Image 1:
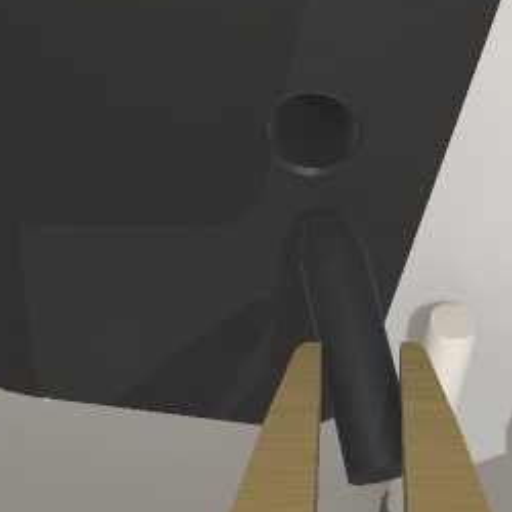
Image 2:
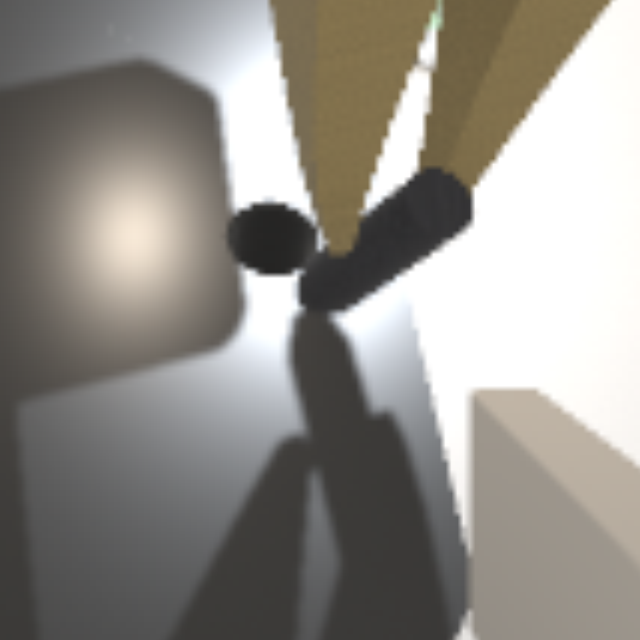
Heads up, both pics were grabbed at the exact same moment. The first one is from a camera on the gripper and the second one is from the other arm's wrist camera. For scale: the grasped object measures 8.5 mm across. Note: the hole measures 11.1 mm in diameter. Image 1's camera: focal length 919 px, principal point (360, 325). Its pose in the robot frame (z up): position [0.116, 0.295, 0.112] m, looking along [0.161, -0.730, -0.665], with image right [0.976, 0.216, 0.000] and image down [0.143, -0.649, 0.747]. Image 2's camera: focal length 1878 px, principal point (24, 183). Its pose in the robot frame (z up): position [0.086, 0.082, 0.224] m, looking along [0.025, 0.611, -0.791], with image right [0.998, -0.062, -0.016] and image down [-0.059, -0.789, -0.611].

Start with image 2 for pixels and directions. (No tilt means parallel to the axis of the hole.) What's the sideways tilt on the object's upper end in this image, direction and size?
Right, 20°
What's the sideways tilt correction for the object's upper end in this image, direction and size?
Left, 20°
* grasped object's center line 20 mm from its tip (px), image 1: (358, 366)
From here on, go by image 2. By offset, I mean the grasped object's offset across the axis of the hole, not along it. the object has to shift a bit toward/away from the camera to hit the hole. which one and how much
away, 9.6 mm
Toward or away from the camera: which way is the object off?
Toward the camera
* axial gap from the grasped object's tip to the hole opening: 2.7 mm
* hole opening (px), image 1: (312, 135)
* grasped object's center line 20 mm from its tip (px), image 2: (385, 242)
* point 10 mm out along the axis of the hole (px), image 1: (309, 189)
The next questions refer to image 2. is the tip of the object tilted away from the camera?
yes
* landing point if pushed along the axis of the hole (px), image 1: (325, 208)
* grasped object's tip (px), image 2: (314, 294)
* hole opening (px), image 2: (272, 238)
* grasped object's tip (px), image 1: (324, 222)
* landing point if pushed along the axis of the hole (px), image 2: (312, 306)
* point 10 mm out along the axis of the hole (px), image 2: (279, 192)
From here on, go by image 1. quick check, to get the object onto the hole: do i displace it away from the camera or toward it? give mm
toward the camera, 11.5 mm
